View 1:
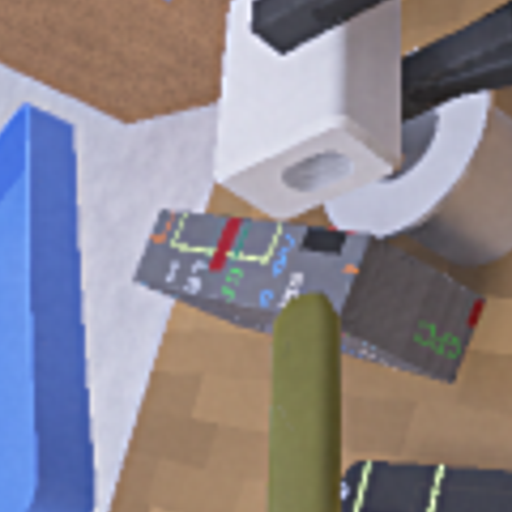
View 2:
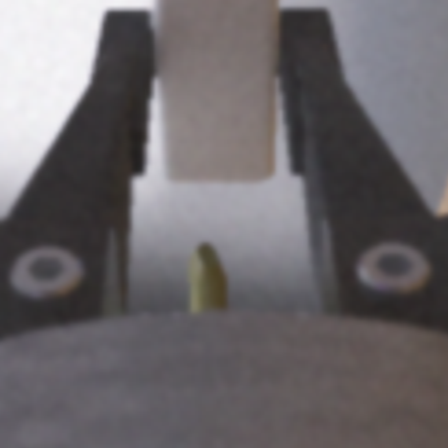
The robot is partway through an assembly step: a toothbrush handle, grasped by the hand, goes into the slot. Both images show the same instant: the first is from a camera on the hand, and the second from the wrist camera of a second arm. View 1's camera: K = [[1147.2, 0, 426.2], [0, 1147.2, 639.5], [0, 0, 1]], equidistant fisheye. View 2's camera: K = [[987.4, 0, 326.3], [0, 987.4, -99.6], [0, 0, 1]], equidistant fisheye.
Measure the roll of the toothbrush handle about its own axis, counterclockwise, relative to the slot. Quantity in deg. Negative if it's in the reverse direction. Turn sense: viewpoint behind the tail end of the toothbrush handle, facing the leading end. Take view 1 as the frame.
-16
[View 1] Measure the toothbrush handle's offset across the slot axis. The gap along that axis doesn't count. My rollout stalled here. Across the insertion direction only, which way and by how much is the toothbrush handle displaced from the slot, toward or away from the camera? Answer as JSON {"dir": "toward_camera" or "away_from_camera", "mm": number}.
{"dir": "toward_camera", "mm": 2.2}
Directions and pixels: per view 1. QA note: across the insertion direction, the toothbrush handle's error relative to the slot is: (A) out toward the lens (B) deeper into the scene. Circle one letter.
A
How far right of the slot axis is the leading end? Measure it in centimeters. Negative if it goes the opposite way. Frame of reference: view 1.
-0.10
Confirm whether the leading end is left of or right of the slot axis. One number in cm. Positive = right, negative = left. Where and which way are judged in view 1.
-0.10
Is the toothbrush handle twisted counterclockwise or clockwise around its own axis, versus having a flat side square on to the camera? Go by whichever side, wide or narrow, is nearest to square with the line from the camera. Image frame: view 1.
Counterclockwise
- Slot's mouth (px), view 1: (317, 172)
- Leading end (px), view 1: (307, 299)
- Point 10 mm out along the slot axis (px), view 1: (316, 226)
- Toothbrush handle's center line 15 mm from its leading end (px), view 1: (305, 396)
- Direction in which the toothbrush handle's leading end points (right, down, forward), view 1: [-0.02, -0.98, 0.22]
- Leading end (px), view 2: (207, 254)
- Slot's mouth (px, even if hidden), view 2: (218, 144)
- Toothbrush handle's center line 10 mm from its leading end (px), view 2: (209, 293)
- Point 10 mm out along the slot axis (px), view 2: (219, 192)
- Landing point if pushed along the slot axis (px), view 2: (204, 147)
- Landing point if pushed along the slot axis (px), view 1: (311, 163)
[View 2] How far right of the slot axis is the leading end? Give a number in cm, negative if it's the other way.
-0.23
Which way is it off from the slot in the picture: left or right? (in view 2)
Left
